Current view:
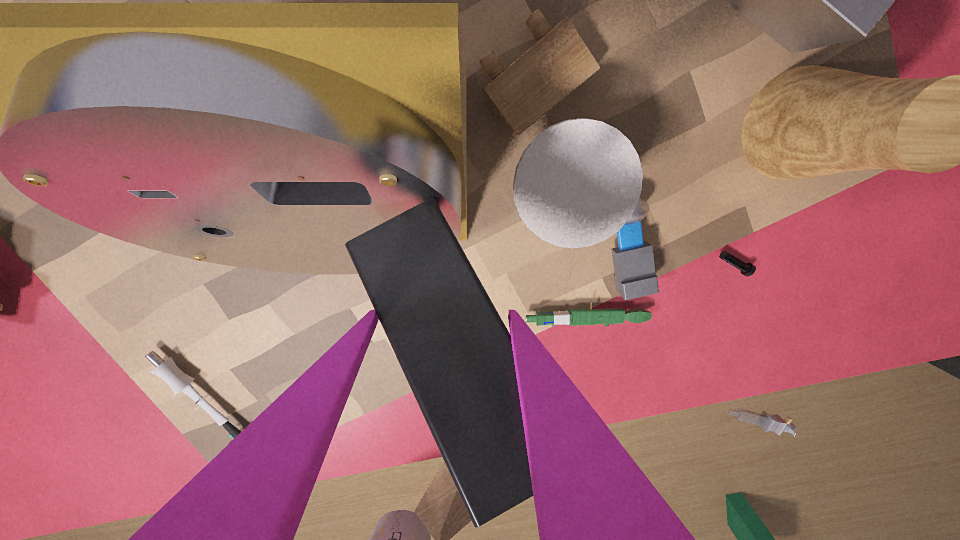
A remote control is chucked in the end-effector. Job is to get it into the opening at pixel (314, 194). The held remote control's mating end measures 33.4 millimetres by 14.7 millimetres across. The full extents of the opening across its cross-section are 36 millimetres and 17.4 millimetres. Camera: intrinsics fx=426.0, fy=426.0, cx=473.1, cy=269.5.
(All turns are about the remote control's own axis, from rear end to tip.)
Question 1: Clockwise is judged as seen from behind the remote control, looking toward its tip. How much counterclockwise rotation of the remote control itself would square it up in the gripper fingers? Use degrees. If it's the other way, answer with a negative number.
-6
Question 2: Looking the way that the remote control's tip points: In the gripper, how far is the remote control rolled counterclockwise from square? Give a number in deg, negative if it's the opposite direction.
6
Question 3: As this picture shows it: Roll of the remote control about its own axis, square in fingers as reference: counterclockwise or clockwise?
Counterclockwise
